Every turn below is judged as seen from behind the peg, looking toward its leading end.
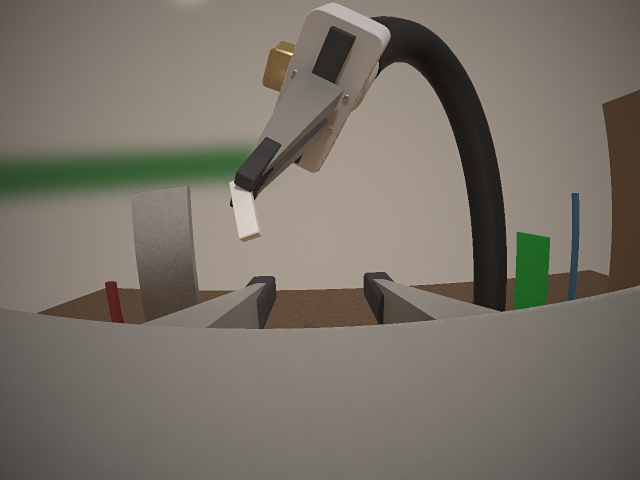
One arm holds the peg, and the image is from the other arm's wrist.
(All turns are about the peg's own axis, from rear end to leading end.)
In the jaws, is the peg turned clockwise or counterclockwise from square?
Clockwise
